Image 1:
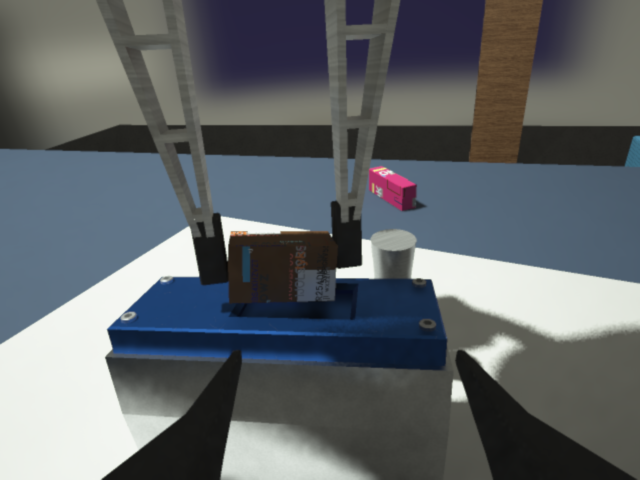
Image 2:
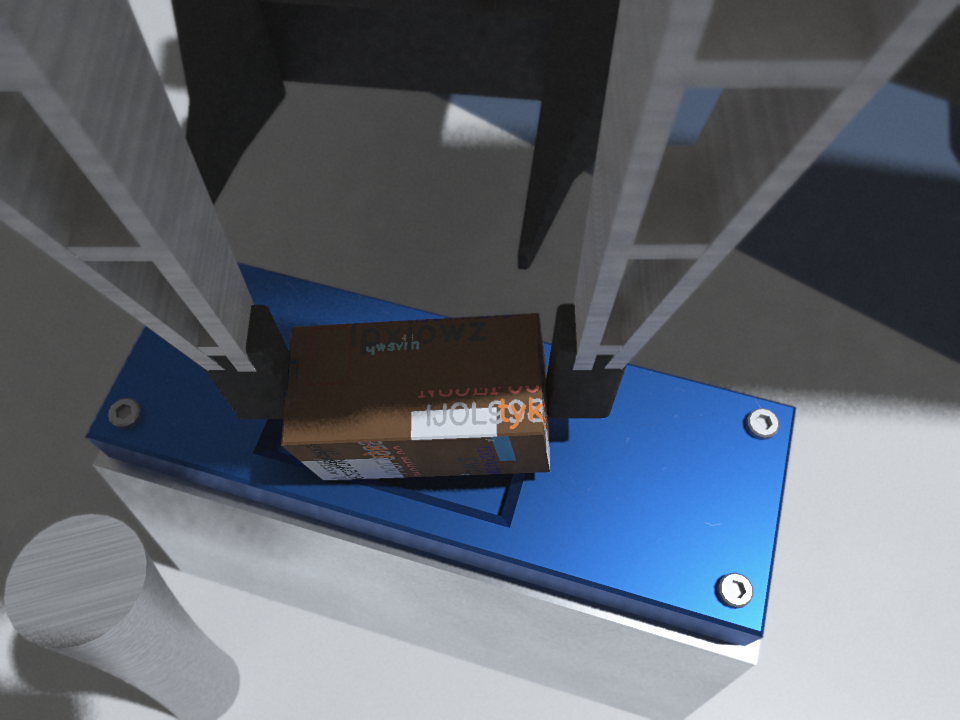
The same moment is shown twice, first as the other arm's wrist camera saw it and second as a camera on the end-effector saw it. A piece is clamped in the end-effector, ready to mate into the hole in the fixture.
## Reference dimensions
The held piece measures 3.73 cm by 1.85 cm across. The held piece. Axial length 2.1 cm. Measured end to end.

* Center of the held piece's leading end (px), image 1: (280, 291)
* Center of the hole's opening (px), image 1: (297, 299)
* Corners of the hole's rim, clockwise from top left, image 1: (252, 284), (353, 285), (349, 316), (235, 313)
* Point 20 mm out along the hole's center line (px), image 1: (292, 250)
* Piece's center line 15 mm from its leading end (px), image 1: (281, 254)
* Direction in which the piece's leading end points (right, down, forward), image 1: [-0.05, 0.96, 0.29]
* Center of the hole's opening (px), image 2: (404, 419)
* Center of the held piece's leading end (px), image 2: (436, 422)
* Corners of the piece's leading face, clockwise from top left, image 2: (330, 376), (546, 365), (550, 472), (324, 480)
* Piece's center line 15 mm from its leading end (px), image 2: (419, 392)
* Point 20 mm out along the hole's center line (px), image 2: (392, 368)
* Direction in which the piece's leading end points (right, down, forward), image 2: [0.12, 0.37, 0.92]
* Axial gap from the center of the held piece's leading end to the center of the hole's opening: 2.9 mm
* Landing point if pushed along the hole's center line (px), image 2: (437, 428)
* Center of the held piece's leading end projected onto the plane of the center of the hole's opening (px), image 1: (281, 298)
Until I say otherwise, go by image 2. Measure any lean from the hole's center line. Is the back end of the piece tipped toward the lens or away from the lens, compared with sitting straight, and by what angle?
Toward the lens, 3°
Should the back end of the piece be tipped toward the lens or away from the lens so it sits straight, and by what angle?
Away from the lens, 3°
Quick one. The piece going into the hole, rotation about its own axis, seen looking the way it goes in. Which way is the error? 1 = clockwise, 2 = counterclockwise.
2
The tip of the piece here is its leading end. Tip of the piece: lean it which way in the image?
Left
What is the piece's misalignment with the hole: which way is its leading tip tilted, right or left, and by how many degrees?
Right, 7 degrees
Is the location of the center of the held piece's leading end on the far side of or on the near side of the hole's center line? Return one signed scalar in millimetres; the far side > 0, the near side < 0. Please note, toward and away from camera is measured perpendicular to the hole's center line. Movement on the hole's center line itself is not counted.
-2.9
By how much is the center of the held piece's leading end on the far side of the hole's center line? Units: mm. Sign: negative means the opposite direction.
-2.9
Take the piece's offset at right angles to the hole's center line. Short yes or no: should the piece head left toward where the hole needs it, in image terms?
Yes
